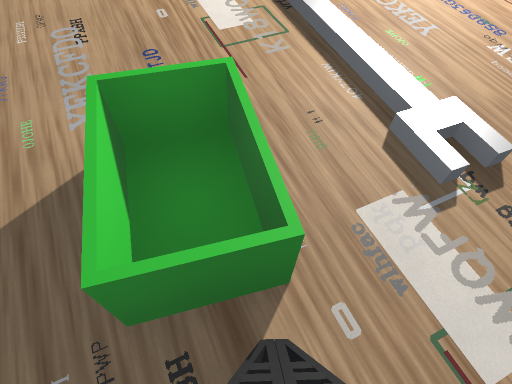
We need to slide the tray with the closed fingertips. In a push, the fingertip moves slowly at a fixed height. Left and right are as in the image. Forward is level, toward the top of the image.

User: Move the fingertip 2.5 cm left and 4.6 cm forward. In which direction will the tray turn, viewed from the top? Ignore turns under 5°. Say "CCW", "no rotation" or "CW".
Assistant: no rotation
